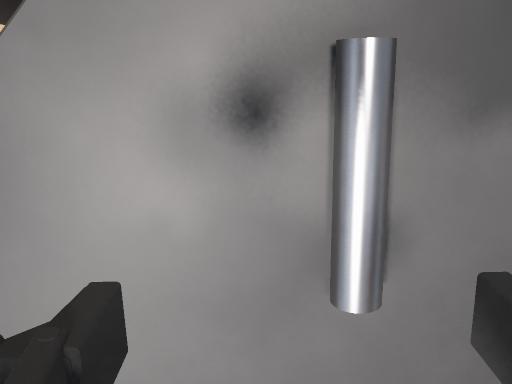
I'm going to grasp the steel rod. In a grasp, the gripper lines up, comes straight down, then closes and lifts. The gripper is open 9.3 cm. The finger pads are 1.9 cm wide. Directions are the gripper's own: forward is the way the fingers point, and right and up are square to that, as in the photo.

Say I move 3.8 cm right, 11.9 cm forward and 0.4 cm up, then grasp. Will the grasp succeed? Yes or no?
Yes
